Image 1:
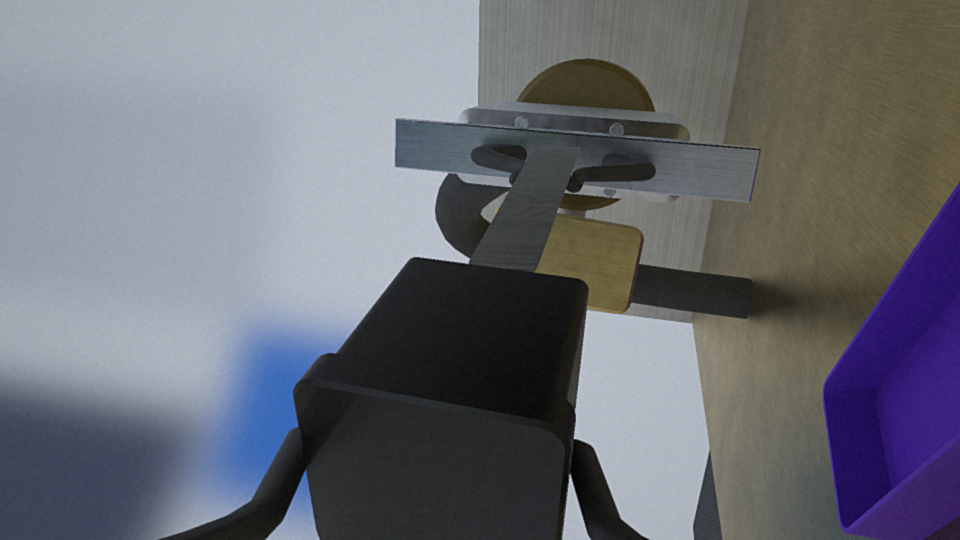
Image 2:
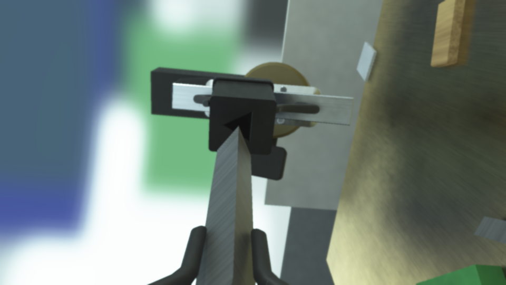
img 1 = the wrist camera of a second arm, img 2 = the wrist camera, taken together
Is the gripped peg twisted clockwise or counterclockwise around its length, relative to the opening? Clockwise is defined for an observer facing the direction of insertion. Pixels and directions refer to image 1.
Counterclockwise
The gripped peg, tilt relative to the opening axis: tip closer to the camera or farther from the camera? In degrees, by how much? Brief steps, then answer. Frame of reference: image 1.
Tip at (503, 283)
50 mm back along its center line: (542, 194)
If it were straight, that would be at (542, 196)
The difference has a component of 2.3 px closer to the camera
At about 3.37 px/mm, that's 2.3 / 3.37 = 0.7 mm
Its back end leans asin(0.7 / 50) = 1° that way, so its tip points farther from the camera
=> Farther, 1°
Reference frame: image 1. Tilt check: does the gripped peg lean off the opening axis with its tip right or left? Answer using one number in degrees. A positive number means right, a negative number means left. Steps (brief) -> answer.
Tip at (503, 283)
50 mm back along its center line: (542, 194)
If it were straight, that would be at (542, 196)
The difference has a component of 1.0 px left
At about 3.62 px/mm, that's 1.0 / 3.62 = 0.3 mm
Its back end leans asin(0.3 / 50) = 0° that way
=> 0
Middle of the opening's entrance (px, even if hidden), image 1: (493, 338)
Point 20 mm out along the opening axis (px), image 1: (515, 284)
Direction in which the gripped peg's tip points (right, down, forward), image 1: [-0.25, 0.48, -0.84]
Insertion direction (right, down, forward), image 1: [-0.25, 0.46, -0.85]
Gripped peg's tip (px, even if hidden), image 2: (235, 143)
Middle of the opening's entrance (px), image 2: (241, 126)
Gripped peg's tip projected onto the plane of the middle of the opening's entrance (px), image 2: (236, 126)
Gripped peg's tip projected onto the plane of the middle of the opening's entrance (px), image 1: (479, 336)
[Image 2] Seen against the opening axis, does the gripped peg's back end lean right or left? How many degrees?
0°
